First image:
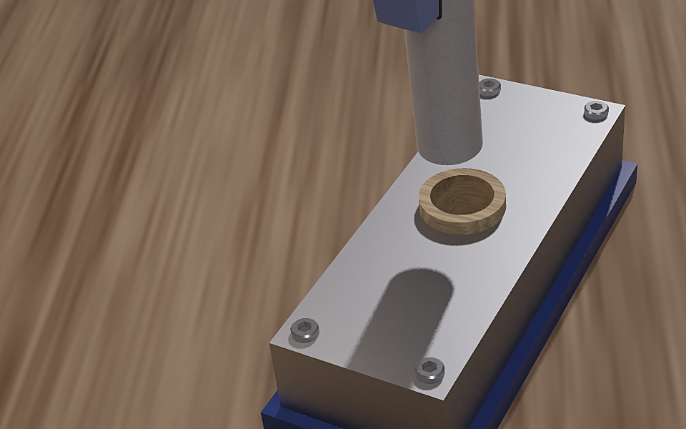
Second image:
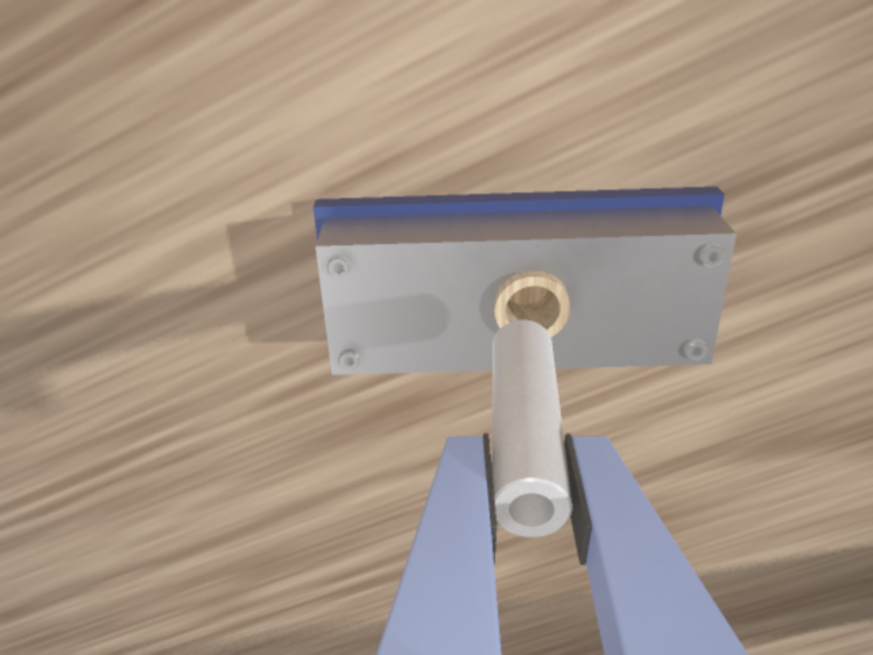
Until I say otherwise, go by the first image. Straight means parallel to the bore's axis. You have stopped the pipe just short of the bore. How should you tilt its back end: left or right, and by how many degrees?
Right, 2°
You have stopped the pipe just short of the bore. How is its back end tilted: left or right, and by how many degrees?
Left, 2°
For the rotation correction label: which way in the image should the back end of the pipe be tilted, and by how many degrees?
Right, 2°
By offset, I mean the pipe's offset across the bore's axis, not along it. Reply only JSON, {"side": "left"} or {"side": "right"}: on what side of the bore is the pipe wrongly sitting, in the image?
{"side": "left"}
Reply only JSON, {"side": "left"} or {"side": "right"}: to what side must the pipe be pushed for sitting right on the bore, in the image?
{"side": "right"}
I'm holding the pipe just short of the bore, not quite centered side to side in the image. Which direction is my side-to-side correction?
Rightward.
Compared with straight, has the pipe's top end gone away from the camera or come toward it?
Toward
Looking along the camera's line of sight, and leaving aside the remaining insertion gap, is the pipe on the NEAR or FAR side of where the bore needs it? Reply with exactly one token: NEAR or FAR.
NEAR
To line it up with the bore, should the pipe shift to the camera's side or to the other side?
the other side
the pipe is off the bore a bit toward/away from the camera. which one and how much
toward, 4 mm
